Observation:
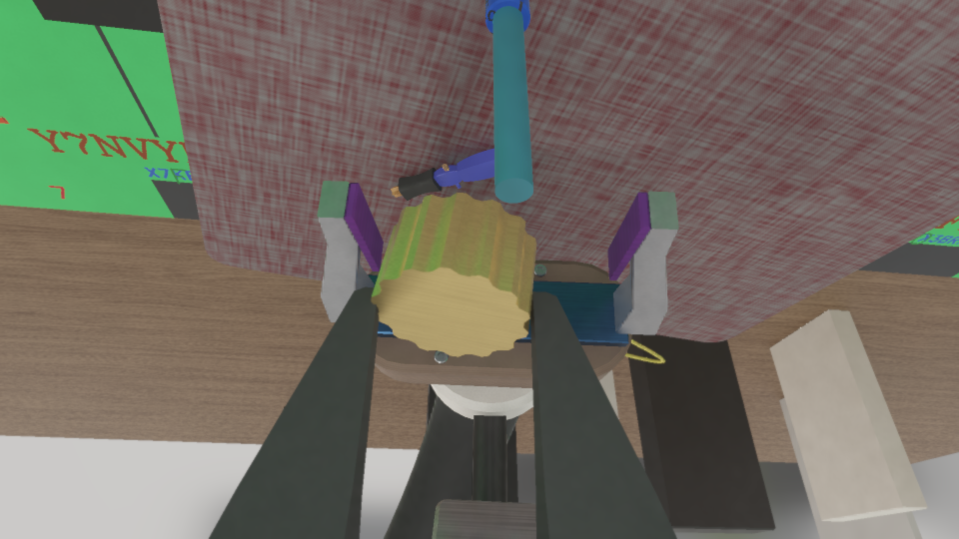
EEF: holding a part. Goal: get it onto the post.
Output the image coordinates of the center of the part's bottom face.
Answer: [464, 245]

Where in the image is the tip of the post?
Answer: [514, 191]

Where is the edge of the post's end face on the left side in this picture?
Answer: [494, 191]

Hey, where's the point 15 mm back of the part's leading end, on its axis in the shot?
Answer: [452, 303]

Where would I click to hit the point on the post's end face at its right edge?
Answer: [533, 190]

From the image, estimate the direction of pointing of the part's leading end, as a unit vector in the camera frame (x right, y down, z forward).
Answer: [0.13, -0.78, 0.61]

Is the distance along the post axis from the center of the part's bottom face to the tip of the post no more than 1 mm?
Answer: no

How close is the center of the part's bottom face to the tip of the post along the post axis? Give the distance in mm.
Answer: 13.9 mm

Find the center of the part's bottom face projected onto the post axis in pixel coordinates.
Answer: [516, 242]

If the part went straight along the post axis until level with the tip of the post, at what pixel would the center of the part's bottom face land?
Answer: [465, 194]

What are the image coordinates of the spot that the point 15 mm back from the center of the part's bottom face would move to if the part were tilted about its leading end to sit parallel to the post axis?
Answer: [463, 308]

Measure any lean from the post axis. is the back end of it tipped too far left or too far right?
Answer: left

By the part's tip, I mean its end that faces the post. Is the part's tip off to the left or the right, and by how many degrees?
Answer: The right, 7°

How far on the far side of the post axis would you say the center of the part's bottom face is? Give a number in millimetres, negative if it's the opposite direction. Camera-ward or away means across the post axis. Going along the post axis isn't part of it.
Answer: +0.9

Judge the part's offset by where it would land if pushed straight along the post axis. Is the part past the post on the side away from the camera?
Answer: Yes

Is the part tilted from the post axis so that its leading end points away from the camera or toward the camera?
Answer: away

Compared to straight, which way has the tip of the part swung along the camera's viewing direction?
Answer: Away from the camera

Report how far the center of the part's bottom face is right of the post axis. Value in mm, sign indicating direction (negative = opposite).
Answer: -10.8

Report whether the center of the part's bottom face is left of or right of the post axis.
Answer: left
